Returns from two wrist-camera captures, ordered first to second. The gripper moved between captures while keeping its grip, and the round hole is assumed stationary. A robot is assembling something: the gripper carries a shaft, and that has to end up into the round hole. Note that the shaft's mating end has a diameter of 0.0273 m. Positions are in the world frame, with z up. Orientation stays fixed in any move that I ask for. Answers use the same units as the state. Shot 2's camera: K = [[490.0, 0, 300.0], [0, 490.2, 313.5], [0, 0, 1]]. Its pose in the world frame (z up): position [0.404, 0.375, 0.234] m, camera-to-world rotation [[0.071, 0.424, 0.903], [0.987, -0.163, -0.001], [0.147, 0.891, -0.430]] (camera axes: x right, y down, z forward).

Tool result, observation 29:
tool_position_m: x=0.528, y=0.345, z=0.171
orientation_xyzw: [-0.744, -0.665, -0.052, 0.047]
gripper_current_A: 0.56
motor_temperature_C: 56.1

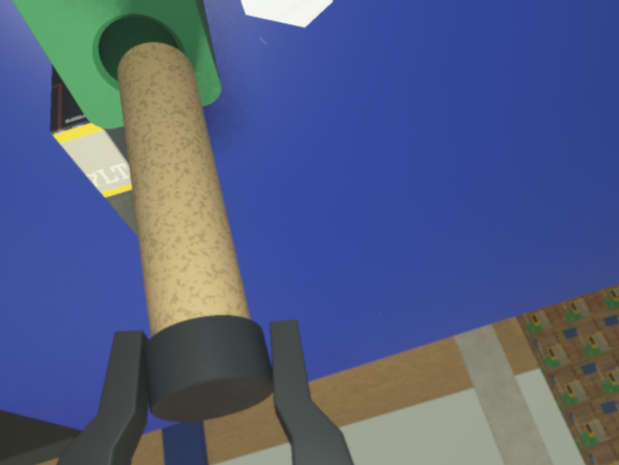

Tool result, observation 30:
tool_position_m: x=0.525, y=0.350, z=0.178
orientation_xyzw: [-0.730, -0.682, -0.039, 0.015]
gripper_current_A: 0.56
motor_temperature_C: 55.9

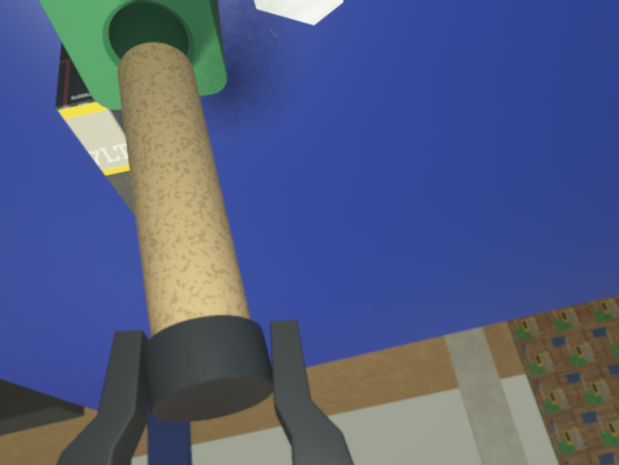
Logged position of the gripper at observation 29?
x=0.528, y=0.345, z=0.171
